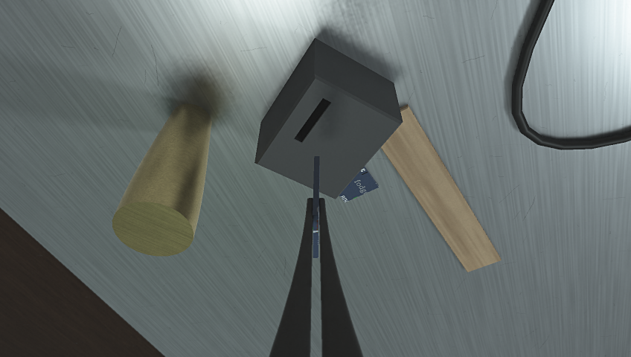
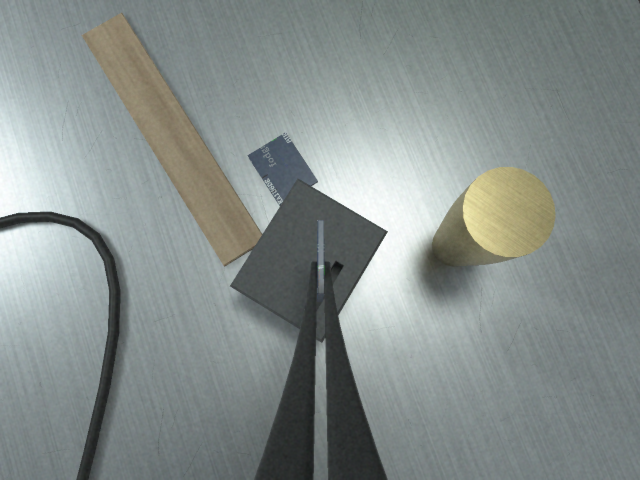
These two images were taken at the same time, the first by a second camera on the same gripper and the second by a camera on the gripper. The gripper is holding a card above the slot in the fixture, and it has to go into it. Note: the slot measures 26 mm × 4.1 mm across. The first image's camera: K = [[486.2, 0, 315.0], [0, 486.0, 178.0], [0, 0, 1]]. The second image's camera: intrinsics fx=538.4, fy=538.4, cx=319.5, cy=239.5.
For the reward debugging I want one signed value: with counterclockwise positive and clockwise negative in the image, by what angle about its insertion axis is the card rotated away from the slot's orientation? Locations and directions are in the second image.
31°
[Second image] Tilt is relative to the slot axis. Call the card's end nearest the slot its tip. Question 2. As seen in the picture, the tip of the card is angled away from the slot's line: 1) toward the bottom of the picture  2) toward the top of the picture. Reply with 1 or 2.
1
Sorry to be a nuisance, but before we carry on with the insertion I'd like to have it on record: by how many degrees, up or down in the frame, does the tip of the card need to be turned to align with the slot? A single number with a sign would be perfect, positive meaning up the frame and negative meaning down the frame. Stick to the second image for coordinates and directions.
+2°
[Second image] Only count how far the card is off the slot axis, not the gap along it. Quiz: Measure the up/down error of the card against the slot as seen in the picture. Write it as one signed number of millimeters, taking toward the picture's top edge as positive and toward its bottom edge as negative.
+4 mm
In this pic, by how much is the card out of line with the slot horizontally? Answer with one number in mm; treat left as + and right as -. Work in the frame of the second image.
+2 mm
